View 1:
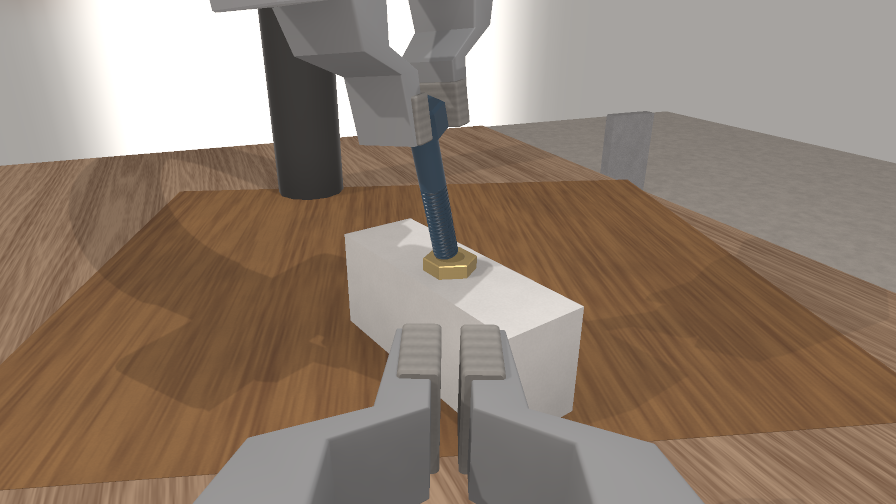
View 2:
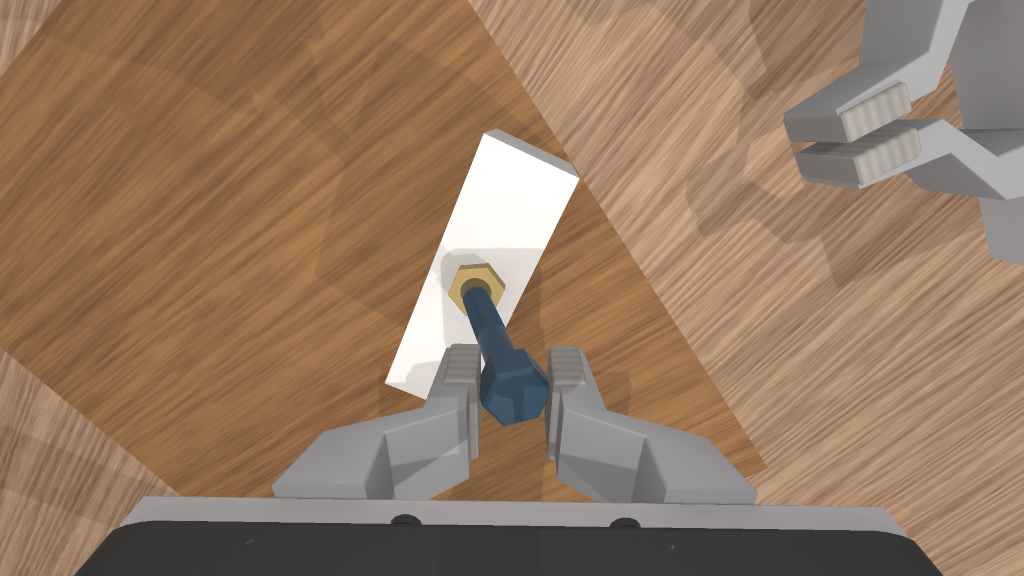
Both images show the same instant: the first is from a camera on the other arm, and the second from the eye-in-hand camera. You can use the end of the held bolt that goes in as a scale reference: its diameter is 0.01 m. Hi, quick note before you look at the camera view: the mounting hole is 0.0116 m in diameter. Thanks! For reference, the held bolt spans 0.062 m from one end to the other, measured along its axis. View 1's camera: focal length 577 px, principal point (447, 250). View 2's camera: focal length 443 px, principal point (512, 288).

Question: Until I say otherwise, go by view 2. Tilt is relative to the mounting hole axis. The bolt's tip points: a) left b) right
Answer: a
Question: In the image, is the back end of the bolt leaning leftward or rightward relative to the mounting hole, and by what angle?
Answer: Rightward, 16.7°
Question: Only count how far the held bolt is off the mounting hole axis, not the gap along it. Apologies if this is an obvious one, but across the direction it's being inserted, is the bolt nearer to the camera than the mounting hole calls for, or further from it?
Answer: further
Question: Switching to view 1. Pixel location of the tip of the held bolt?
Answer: (446, 252)
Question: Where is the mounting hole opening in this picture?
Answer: (450, 256)
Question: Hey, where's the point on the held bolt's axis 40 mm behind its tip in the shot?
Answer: (428, 163)
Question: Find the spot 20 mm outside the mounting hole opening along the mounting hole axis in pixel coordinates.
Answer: (450, 207)
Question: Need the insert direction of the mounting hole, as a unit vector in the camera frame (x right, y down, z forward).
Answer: [-0.01, 0.92, 0.40]
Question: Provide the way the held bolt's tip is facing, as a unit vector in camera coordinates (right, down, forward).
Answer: [0.15, 0.77, 0.62]
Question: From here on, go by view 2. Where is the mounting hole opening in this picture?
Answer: (475, 292)
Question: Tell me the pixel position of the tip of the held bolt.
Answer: (476, 298)
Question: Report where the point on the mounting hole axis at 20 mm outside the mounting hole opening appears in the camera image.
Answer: (467, 316)
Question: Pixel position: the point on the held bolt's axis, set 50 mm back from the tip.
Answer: (507, 372)
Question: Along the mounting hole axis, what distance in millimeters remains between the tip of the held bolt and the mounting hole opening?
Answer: 1.5 mm
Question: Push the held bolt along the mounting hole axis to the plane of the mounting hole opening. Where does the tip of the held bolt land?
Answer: (476, 296)
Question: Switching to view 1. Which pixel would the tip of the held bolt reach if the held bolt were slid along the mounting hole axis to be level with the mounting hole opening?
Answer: (446, 255)
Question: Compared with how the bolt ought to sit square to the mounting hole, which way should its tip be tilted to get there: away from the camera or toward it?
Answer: Toward it
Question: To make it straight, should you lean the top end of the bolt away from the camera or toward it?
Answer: away
